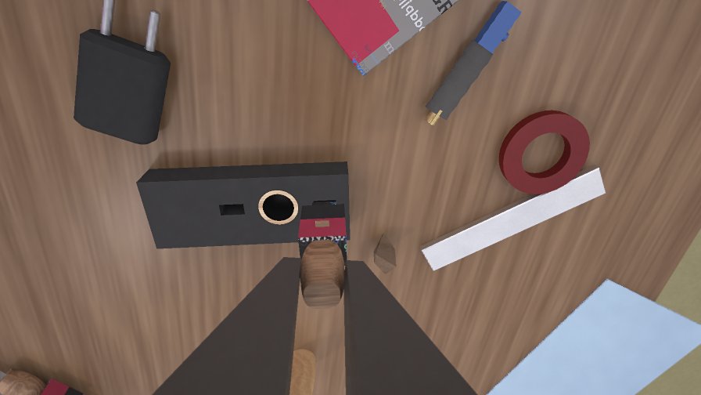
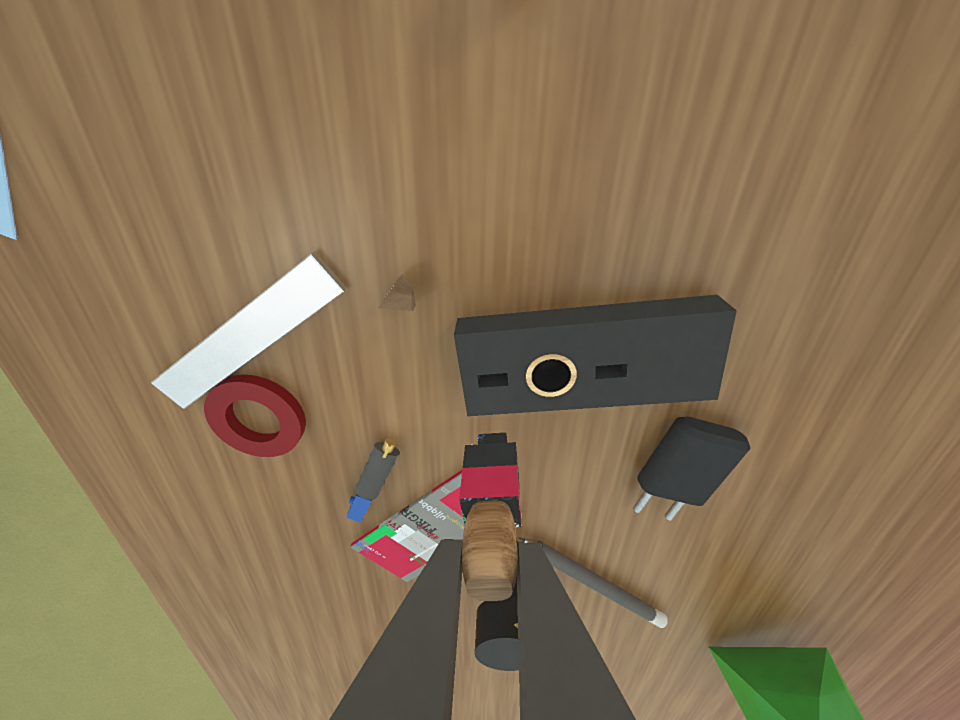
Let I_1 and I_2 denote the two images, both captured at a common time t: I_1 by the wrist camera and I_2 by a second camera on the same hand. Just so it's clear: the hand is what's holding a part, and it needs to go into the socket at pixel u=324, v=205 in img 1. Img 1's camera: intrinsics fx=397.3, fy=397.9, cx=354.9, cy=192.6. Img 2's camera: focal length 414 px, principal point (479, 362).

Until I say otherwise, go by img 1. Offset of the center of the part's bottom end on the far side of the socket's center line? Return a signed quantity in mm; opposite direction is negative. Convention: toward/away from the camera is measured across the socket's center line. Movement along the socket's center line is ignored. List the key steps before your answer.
Img 1: leading end at (324, 205), socket at (324, 205)
Img 2: leading end at (492, 437), socket at (492, 380)
Let g be the gap along the axis, d the offset away from img 1's camera, and s the offset to the right in img 1
s ≈ 0.0 mm
In img 1 it looks 0.1 mm out along the axis: 0.5 g + 0.87 d = 0.1
In img 2 it looks 23.0 mm out along the axis: 0.55 g - 0.84 d + 0.05 s = 23.0
Solving: g = 22.4 mm, d = -12.7 mm
So: -12.7
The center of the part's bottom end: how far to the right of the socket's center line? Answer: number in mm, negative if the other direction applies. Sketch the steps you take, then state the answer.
Leading end at (324, 205), socket at (324, 205)
Gap along the axis ≈ 22.4 mm
Pushed straight in, it lands at (324, 184)
Its miss has a component of 0.0 px right
Scale that way ≈ 1.86 px/mm
Offset = 0.0 / 1.86 = 0.0 mm
So: 0.0
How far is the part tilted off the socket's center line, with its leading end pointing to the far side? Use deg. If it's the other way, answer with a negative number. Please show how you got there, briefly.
If it were straight, the part would be seen about 30° from end-on
It's seen about 30° from end-on
Its rear end leans 30 - 30 = 0°
So: 0
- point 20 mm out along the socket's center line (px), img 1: (323, 225)
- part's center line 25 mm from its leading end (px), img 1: (323, 235)
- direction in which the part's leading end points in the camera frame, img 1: [-0.06, -0.47, 0.88]
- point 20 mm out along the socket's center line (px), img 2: (492, 408)
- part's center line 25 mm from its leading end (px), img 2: (491, 485)
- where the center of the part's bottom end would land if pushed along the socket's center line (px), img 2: (493, 404)
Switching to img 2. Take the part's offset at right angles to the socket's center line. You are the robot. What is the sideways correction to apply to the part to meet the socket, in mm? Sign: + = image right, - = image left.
-0.7 mm
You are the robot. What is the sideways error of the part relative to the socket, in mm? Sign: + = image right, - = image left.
+0.7 mm
